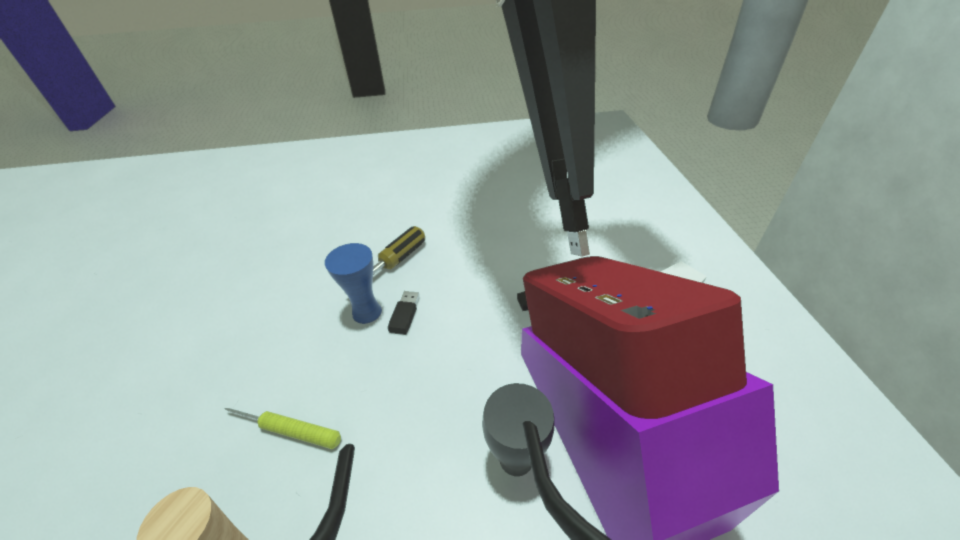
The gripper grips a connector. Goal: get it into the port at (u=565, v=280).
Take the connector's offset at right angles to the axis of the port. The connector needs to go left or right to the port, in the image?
Left
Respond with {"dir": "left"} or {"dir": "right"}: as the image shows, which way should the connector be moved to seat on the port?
{"dir": "left"}
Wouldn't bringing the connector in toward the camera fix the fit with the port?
No
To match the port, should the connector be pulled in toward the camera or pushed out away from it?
Pushed out
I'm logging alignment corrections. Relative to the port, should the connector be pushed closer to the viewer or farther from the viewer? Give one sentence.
It should be pushed farther from the viewer.
